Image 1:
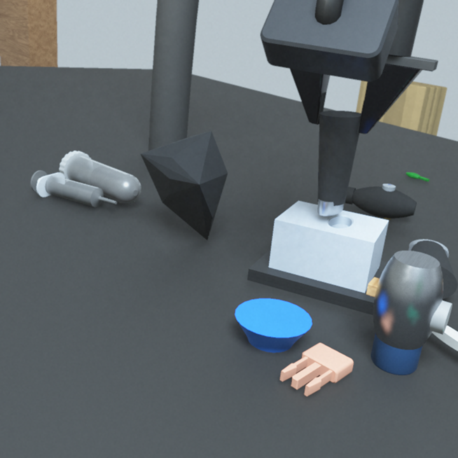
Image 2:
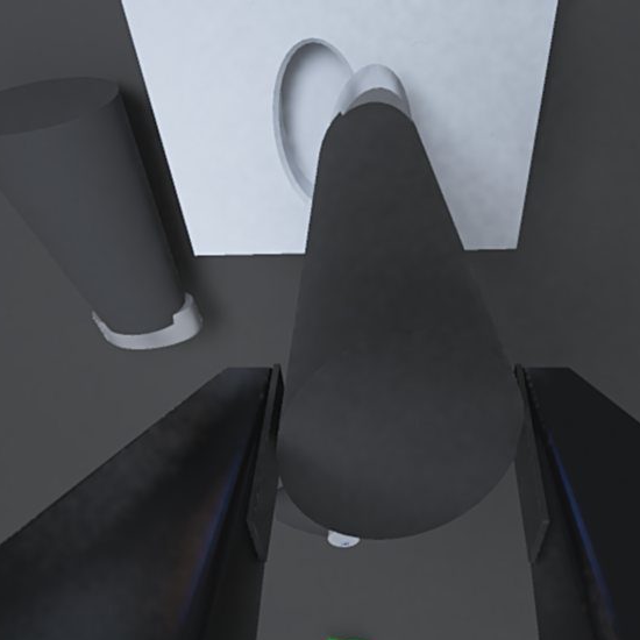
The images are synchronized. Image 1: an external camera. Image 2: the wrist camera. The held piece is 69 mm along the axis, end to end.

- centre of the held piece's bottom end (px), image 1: x=330, y=210
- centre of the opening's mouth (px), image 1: x=340, y=221
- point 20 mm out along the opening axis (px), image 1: x=345, y=194
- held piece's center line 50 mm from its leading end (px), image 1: x=338, y=142
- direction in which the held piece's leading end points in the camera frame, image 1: [-0.05, 0.94, 0.33]
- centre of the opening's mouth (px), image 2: x=321, y=134
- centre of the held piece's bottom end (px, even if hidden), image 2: x=367, y=149
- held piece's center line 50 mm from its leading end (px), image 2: x=386, y=338
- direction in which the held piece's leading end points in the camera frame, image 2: [-0.08, -0.77, 0.63]
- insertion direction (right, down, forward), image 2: [-0.03, -0.77, 0.64]
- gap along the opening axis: 6 mm
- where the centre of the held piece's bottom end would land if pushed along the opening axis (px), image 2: x=367, y=134
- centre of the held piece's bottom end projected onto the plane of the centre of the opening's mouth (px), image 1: x=328, y=218
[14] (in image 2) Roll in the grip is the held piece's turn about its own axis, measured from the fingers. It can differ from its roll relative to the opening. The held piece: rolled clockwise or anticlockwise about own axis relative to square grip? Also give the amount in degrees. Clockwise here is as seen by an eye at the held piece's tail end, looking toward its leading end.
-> clockwise, 8 degrees
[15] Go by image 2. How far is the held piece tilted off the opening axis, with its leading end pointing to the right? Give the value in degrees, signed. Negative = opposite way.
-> -3
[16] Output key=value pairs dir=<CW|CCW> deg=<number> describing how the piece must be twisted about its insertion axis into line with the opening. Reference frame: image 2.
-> dir=CCW deg=8
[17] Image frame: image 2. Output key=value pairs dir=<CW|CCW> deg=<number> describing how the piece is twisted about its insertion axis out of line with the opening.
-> dir=CW deg=8
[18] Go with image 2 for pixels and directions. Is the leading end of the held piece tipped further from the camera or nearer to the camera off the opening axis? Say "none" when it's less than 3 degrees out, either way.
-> none
